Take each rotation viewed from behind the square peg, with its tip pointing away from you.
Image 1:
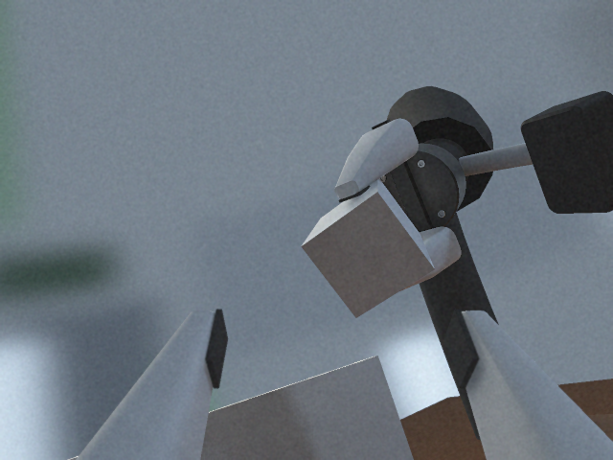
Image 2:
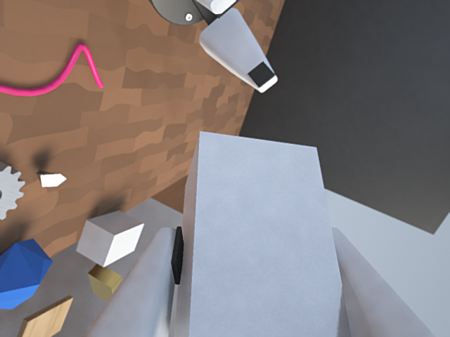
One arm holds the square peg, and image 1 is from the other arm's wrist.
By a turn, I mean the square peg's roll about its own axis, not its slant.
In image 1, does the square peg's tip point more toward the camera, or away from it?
toward
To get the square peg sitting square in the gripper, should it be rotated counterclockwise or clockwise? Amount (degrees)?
counterclockwise, 13 degrees
